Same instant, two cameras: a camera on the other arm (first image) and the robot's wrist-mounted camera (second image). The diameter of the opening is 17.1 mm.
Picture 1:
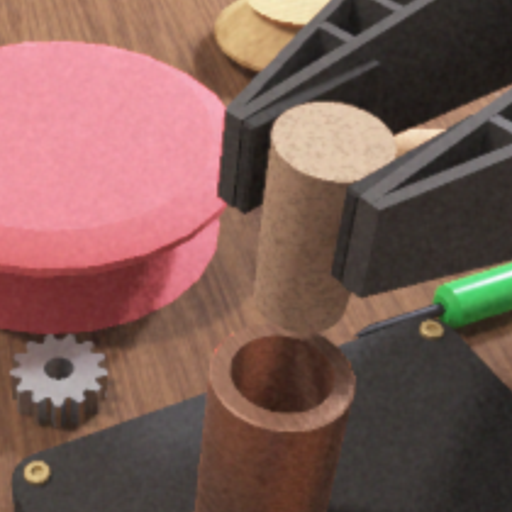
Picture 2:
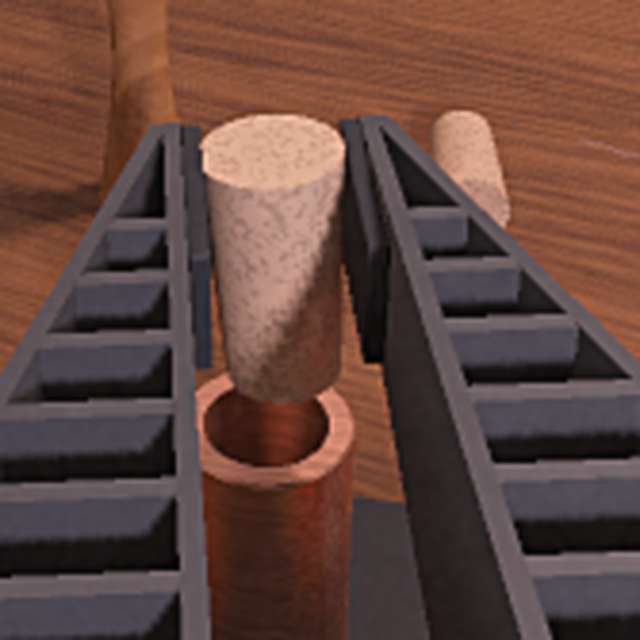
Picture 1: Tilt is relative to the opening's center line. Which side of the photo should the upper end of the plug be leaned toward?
The left.
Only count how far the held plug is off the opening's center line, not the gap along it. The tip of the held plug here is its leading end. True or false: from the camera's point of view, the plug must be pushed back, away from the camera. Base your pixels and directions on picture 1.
False
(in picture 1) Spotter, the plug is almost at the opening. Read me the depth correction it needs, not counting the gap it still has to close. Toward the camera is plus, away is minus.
+4.3 mm
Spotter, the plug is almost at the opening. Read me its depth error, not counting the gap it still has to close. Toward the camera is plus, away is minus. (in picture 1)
-4.3 mm
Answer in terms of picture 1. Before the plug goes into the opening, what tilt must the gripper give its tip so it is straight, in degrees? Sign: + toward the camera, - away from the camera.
+3.0°
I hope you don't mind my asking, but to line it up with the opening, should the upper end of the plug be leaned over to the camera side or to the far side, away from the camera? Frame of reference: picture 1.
Far side
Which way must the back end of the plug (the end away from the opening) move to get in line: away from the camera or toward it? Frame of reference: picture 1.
Away from the camera
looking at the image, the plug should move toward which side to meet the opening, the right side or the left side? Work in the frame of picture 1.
the left side
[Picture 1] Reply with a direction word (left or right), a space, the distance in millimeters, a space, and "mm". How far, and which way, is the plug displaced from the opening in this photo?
right 0.8 mm
